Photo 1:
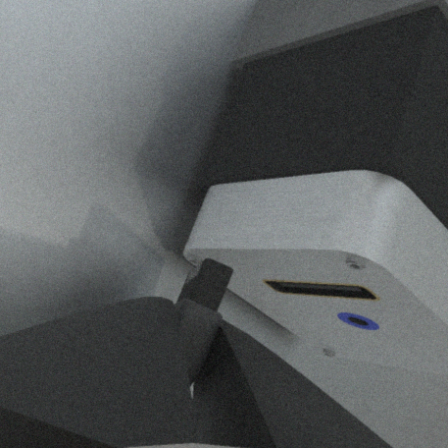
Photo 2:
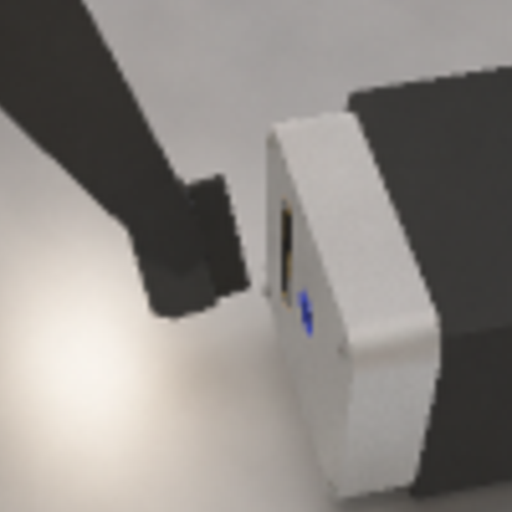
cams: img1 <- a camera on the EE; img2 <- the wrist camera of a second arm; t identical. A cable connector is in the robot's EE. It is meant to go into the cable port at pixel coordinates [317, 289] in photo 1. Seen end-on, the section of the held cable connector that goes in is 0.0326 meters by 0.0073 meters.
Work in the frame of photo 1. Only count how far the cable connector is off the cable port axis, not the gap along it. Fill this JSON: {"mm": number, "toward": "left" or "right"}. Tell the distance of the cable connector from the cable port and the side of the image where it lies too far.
{"mm": 28.0, "toward": "left"}
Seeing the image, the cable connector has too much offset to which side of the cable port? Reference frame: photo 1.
The left
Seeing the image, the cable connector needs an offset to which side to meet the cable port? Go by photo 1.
The right
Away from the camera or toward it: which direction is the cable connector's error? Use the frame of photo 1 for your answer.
Toward the camera.
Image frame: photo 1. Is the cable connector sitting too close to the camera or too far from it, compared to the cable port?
Too close
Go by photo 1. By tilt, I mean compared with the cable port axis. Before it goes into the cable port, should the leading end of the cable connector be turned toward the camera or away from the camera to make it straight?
away
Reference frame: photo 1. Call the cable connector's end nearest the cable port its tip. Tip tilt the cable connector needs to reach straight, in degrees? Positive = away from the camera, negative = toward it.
+6°
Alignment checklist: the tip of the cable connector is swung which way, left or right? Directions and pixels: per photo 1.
right
